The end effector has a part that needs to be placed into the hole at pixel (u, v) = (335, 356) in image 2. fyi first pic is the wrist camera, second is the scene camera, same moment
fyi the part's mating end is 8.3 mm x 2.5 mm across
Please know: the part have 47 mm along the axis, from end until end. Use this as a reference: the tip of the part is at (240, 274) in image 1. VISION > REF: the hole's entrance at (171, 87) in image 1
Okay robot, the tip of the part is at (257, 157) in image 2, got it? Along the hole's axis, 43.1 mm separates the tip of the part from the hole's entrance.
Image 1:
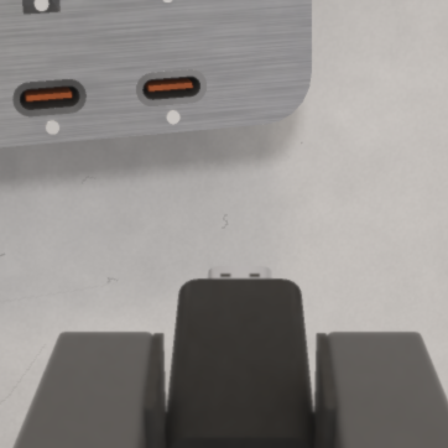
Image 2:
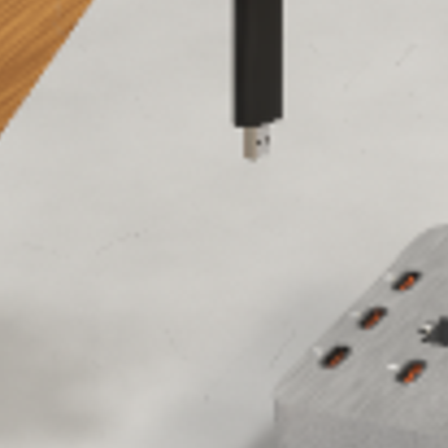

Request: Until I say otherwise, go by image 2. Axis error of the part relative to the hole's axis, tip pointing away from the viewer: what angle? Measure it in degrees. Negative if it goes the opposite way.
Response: -13

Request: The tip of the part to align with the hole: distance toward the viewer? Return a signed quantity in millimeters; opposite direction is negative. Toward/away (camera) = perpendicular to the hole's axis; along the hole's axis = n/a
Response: 7

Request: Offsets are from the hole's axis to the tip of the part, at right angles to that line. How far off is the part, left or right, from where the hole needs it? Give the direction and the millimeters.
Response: 12 mm left

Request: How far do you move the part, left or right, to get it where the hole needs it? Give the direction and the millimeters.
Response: 12 mm right
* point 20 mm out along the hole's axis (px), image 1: (200, 119)
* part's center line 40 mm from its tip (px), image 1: (240, 423)
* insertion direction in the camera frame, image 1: [-0.25, -0.45, 0.86]
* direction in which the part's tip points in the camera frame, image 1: [0.00, -0.49, 0.87]
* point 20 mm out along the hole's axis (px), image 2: (328, 272)
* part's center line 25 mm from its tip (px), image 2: (257, 32)
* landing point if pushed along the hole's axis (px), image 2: (276, 343)
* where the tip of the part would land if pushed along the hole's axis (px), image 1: (171, 181)
